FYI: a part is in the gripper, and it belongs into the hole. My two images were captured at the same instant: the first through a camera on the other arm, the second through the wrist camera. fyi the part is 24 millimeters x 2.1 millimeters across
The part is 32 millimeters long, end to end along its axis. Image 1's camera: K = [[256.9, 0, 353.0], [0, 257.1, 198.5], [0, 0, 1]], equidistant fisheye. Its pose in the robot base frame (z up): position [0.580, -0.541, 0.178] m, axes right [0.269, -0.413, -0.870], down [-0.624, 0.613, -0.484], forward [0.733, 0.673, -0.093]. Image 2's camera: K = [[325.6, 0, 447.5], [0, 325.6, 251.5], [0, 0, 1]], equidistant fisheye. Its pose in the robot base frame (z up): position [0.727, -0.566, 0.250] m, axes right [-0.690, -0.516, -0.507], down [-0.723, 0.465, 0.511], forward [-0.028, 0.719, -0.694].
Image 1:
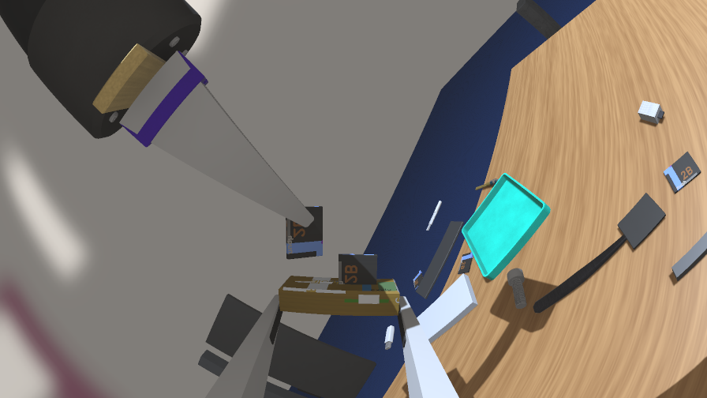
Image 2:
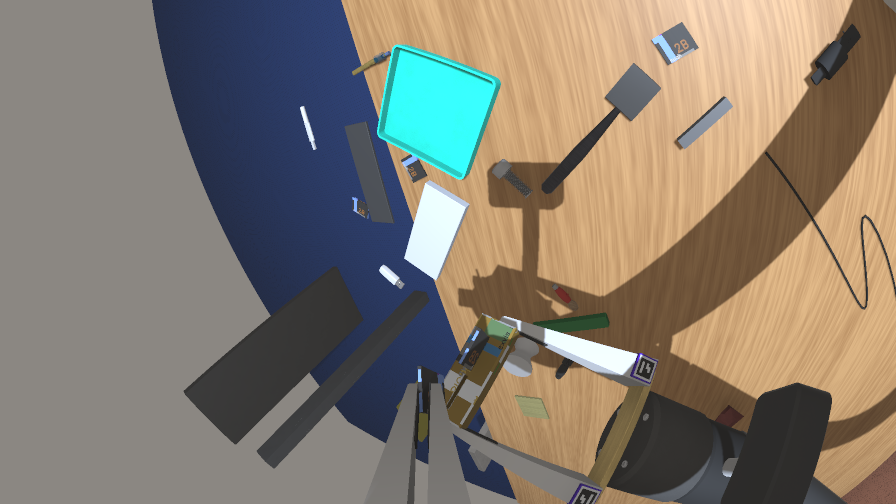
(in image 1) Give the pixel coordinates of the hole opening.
(313, 282)

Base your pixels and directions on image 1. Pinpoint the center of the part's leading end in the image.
(305, 257)

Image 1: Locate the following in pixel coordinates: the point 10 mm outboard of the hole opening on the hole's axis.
(312, 267)

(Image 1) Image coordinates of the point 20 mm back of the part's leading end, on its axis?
(304, 225)

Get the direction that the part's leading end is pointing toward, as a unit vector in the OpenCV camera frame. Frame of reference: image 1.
[-0.01, 1.00, 0.01]

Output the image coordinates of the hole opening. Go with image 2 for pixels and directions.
(456, 391)

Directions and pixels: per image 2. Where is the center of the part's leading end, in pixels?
(443, 395)

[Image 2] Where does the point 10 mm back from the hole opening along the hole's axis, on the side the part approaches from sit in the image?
(450, 390)

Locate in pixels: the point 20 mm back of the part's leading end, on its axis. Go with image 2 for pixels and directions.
(429, 391)

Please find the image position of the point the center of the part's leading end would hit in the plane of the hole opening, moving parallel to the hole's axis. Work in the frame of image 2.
(452, 398)

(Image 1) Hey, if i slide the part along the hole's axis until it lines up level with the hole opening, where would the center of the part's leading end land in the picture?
(305, 281)

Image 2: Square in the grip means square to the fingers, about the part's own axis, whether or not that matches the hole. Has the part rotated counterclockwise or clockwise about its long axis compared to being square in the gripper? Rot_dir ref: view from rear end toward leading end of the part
counterclockwise

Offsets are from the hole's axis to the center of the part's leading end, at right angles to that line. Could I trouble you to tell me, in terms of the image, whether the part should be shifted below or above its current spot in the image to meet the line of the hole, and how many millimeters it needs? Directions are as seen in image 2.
Above, 4.7 mm

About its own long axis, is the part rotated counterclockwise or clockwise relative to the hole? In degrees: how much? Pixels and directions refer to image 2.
36° counterclockwise

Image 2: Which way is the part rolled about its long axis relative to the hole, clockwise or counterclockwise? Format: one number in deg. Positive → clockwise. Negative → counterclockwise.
-36

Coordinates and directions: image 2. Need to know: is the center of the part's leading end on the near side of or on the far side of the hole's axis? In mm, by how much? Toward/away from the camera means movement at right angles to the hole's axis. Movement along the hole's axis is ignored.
0.7 mm to the far side

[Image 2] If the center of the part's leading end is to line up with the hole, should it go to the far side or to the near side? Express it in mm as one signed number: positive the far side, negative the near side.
-0.7
